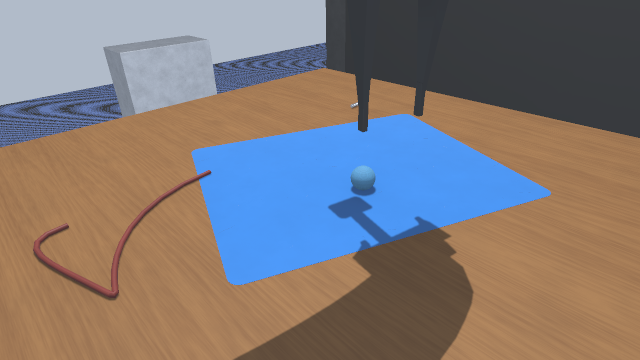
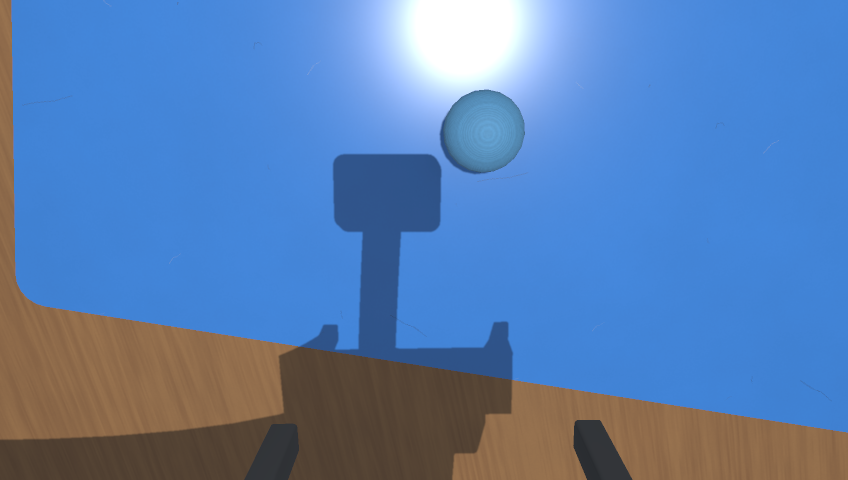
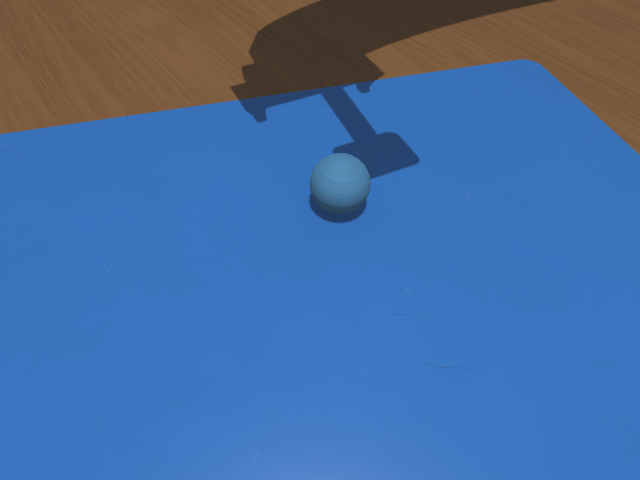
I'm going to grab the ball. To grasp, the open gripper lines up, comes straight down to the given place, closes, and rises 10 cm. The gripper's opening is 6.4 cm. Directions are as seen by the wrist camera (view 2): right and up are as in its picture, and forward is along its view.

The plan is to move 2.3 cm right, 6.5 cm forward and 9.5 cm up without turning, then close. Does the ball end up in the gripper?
No

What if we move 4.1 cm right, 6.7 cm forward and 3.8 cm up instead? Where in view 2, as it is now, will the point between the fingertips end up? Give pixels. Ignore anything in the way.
(548, 260)
